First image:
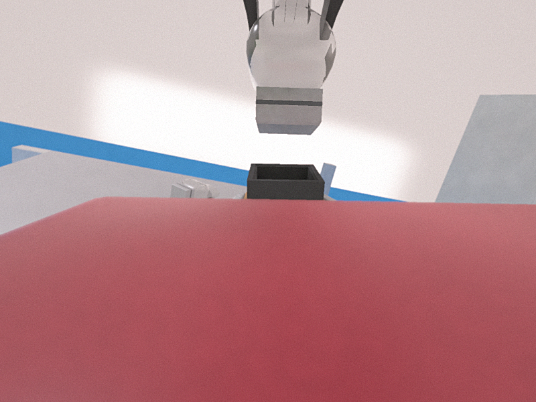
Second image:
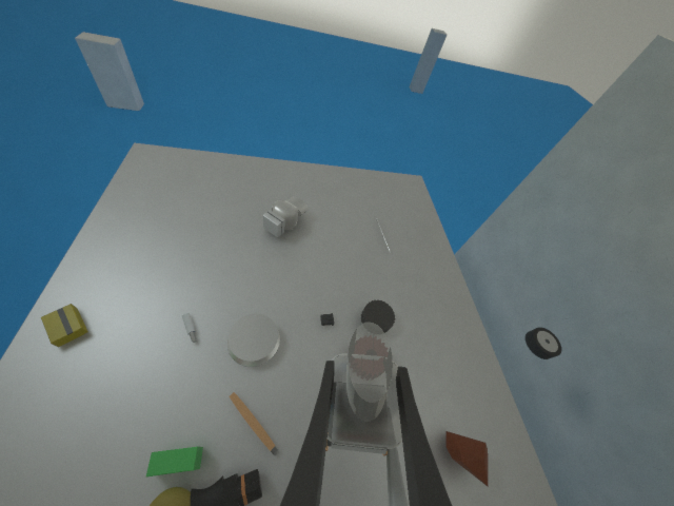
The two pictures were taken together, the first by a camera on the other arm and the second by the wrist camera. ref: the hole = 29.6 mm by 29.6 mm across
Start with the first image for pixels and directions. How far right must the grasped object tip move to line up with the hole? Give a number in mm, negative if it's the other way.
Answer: -0.5
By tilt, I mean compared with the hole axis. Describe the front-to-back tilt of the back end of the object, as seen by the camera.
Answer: Leaning away from the camera
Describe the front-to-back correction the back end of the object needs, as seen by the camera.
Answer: Leaning toward the camera
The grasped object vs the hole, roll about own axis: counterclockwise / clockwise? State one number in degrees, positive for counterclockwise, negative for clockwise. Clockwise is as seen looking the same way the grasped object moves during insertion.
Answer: -1
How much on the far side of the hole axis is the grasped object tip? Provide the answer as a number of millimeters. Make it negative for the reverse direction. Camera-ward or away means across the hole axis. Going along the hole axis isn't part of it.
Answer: -5.5
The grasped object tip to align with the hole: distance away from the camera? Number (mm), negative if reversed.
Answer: 5.5
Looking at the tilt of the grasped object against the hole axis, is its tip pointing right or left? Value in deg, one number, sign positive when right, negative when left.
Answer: 0
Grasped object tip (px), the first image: (286, 129)
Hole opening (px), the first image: (283, 171)
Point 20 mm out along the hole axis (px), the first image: (285, 133)
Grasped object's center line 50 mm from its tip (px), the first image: (290, 23)
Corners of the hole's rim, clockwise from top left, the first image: (256, 164), (308, 165), (316, 179), (254, 178)
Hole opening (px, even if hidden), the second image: (357, 414)
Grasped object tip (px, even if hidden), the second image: (358, 422)
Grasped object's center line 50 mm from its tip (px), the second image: (365, 381)
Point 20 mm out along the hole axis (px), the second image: (358, 411)
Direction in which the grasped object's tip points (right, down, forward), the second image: [-0.02, 0.78, 0.63]
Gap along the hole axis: 22.2 mm
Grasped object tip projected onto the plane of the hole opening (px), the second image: (357, 424)
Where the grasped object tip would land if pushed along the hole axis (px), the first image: (284, 174)
